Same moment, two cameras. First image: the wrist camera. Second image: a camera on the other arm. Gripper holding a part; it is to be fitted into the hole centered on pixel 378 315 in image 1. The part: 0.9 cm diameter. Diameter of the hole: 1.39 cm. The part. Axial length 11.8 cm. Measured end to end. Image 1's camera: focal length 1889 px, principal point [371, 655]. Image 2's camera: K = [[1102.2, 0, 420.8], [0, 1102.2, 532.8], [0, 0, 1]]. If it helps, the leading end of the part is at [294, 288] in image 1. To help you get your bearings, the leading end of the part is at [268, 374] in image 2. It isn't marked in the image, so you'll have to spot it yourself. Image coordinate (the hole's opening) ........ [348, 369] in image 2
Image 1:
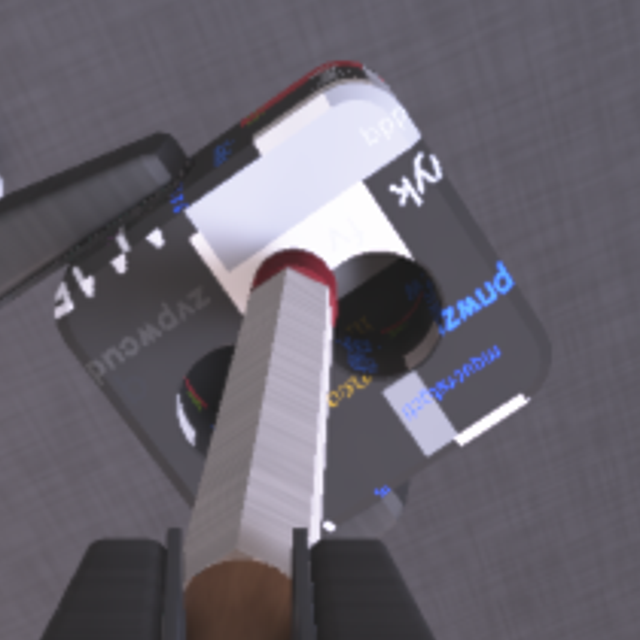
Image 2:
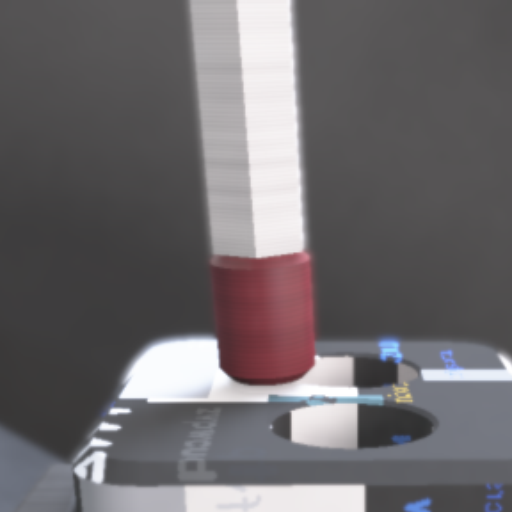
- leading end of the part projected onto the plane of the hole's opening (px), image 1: [294, 286]

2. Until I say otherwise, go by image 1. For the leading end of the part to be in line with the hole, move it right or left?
right

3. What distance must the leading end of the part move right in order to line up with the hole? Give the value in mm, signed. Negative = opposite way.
9

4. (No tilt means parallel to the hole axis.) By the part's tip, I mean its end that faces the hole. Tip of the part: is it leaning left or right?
Right.

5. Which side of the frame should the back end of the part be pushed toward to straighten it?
Right
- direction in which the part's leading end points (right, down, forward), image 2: [0.01, 0.90, 0.43]
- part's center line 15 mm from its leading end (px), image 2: [256, 211]

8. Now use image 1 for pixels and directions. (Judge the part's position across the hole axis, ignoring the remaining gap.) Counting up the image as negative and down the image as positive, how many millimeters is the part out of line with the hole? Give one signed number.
-3 mm

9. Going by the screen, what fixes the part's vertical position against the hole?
Bring it lower
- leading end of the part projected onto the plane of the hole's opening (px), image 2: [268, 384]

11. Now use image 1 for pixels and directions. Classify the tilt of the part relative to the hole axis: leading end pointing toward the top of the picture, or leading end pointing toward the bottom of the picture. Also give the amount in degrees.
0 degrees

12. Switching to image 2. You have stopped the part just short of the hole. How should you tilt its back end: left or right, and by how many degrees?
Right, 2°

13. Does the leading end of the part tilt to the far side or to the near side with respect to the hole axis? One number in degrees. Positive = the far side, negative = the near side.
3

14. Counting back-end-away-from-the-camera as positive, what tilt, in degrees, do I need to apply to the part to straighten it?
3 degrees
